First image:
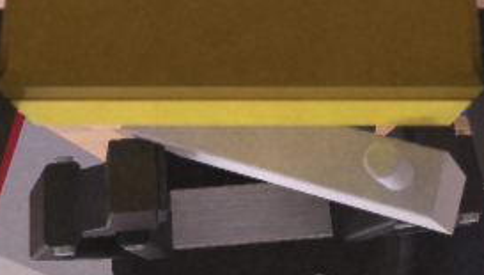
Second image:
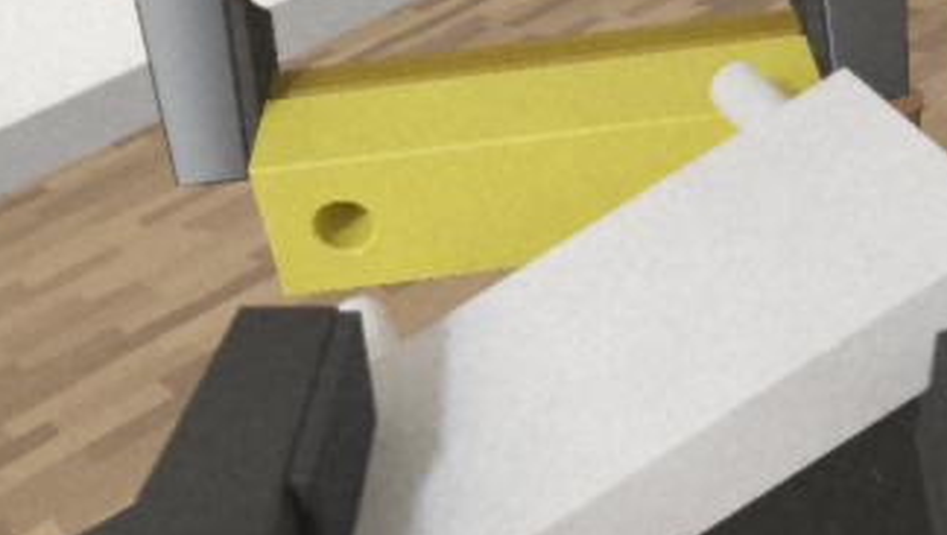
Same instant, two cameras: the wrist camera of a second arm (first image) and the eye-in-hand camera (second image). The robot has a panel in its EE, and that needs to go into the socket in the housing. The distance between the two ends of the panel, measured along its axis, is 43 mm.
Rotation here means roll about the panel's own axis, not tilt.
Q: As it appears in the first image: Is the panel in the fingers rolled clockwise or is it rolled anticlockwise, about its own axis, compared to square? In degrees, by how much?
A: 23° clockwise

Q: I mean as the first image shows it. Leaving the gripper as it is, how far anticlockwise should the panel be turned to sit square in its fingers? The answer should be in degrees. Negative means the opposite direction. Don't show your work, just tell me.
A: 23
